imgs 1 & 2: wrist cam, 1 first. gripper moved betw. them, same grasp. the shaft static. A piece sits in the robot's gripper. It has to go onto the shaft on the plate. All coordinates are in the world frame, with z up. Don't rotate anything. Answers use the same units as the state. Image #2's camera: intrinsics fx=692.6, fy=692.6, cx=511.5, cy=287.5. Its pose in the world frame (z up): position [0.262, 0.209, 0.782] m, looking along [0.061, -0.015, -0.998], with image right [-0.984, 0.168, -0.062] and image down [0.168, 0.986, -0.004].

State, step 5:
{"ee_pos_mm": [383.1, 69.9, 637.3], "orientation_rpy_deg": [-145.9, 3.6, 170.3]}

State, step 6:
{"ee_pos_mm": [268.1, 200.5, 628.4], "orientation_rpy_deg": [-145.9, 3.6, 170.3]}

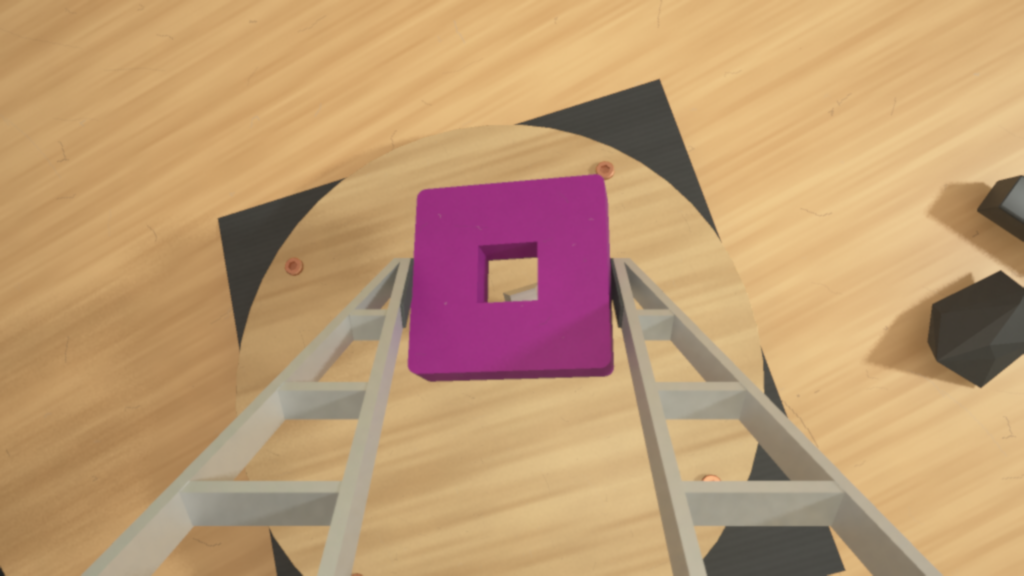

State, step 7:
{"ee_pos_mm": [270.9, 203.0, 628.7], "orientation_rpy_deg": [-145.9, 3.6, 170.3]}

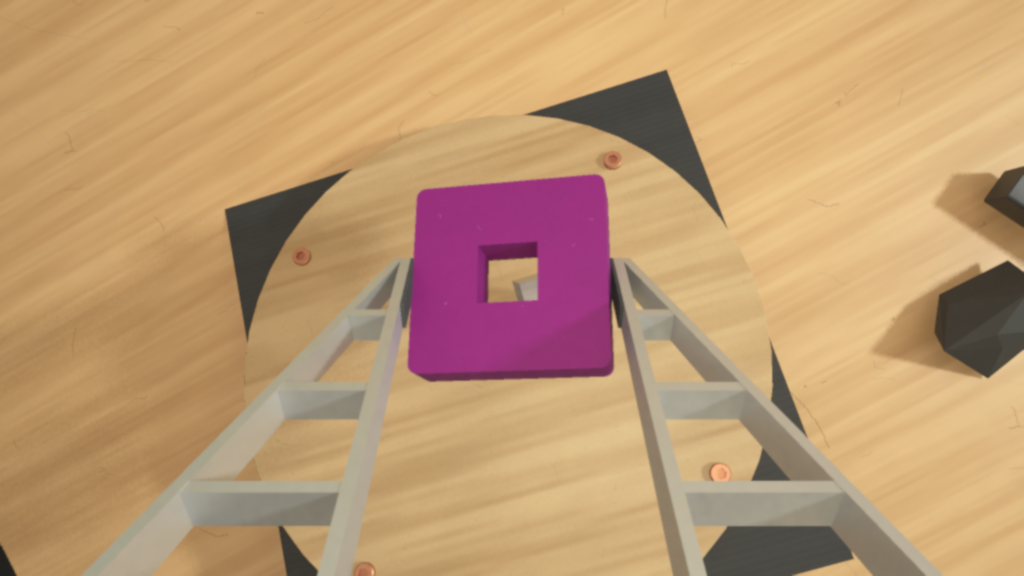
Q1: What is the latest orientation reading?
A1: [-145.9, 3.6, 170.3]
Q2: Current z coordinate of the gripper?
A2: 628.7 mm
